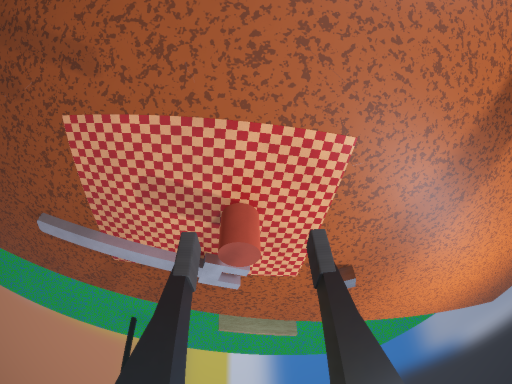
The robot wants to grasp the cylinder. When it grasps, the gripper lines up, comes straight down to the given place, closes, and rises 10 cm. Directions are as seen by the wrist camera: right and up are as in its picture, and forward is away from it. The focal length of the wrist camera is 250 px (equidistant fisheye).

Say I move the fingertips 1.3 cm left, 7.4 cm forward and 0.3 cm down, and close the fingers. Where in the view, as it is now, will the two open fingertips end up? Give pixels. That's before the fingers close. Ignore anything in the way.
(203, 227) and (275, 226)

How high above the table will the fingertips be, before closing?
3.2 cm

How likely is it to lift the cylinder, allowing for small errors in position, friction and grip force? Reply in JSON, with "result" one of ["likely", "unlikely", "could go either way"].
{"result": "could go either way"}
